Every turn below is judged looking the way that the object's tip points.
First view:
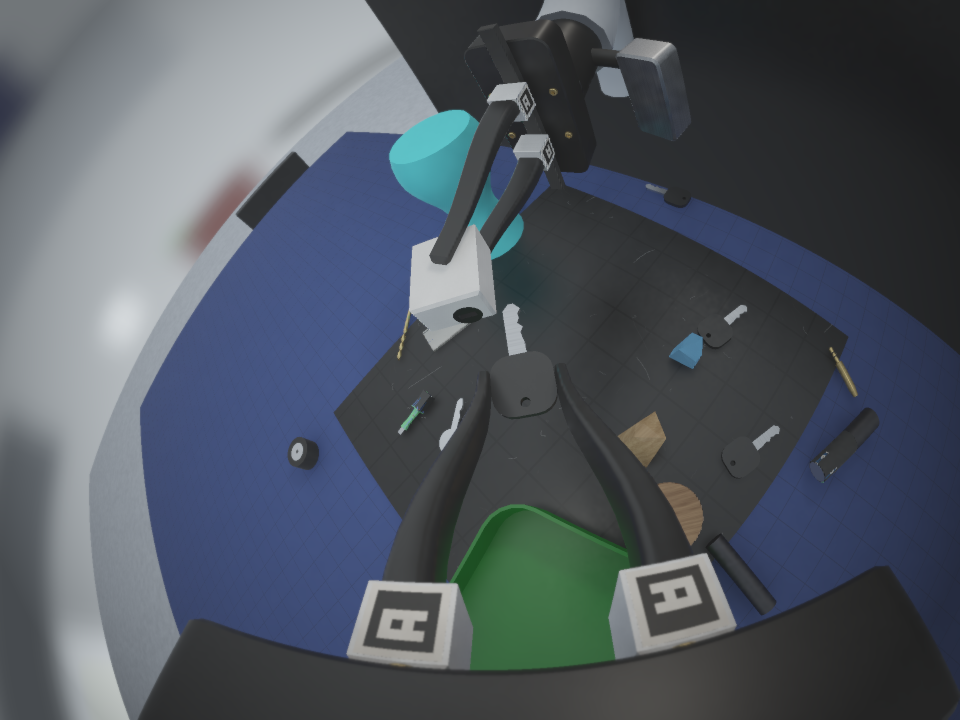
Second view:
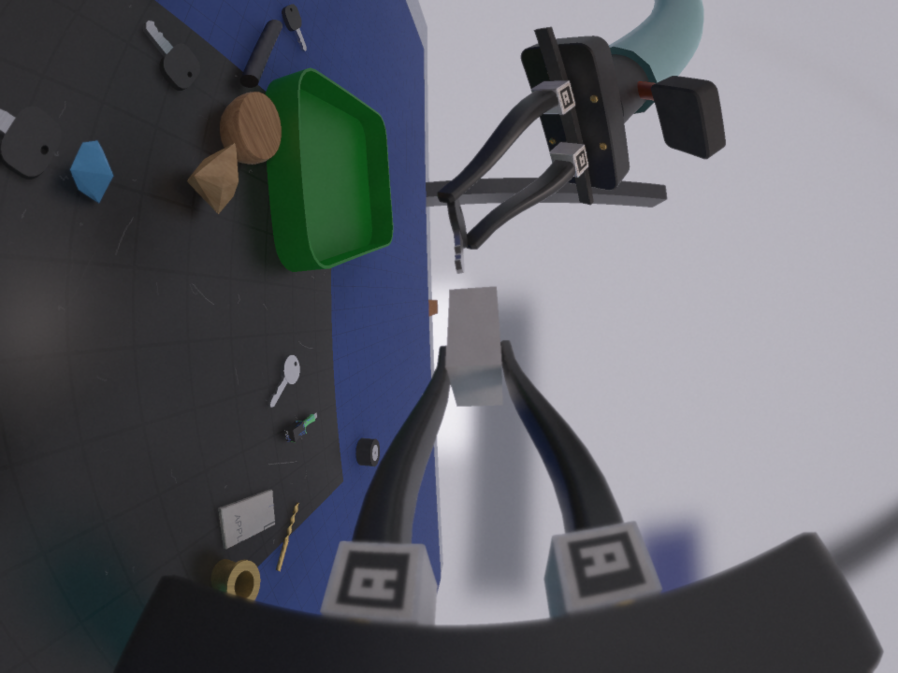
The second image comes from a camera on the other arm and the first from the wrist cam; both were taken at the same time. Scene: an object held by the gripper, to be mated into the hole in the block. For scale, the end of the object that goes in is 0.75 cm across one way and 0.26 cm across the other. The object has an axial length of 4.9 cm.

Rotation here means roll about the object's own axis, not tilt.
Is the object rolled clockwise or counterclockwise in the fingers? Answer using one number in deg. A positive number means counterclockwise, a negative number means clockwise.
7.4
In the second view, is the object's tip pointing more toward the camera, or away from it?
toward
